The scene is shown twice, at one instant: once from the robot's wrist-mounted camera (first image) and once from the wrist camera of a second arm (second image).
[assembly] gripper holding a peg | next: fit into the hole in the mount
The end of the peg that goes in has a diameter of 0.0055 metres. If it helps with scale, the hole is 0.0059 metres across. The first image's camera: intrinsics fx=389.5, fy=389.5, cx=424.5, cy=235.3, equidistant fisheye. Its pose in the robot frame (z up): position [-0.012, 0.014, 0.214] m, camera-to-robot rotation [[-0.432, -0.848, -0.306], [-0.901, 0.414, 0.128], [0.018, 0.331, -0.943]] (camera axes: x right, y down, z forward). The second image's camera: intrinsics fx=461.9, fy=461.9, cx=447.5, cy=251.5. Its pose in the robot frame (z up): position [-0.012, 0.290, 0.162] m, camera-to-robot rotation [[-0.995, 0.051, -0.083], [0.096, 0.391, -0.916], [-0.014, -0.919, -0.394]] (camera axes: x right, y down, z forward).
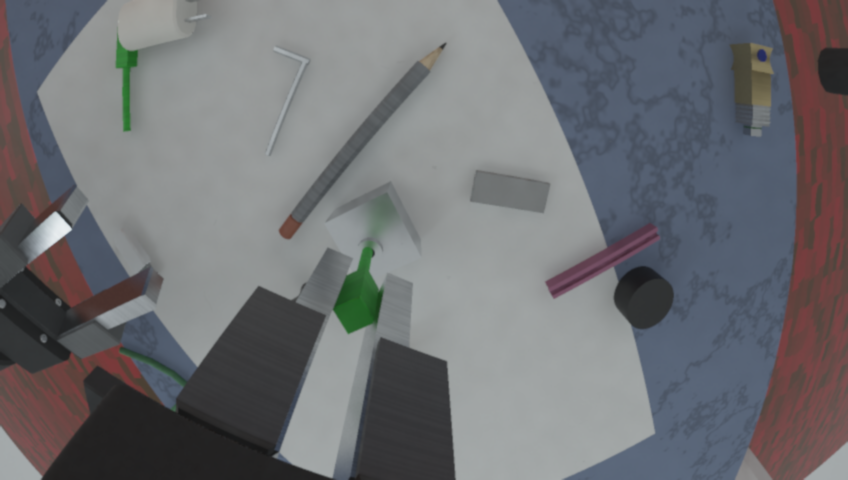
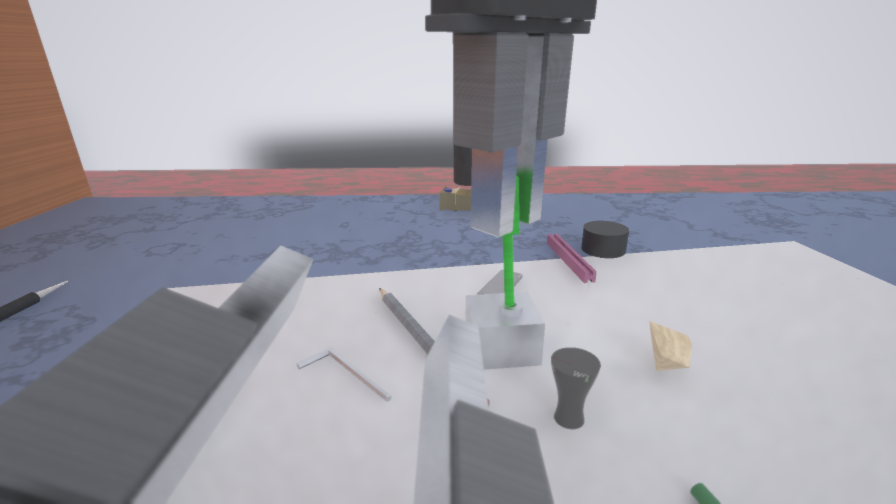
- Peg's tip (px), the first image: (367,251)
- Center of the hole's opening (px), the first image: (369,253)
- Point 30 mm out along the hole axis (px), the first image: (361,278)
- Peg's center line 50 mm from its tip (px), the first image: (359,290)
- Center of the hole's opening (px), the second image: (511,304)
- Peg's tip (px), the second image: (509,304)
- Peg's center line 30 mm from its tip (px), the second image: (508,253)
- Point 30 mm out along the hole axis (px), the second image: (513,255)
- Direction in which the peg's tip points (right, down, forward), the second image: [0.07, 0.95, 0.31]
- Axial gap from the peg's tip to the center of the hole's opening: 0.4 mm
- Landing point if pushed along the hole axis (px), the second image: (509,304)
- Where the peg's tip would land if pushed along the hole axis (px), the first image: (367,251)
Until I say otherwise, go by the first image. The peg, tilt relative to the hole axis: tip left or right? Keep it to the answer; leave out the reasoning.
Left
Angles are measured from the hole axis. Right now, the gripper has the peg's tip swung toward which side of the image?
Left
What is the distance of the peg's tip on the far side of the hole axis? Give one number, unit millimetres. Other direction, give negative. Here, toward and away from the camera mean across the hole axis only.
-0.4
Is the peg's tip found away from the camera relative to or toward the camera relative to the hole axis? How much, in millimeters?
Toward, 0.4 mm
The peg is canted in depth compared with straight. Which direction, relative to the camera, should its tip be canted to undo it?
Toward the camera
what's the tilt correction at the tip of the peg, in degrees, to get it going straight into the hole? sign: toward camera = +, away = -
+5°
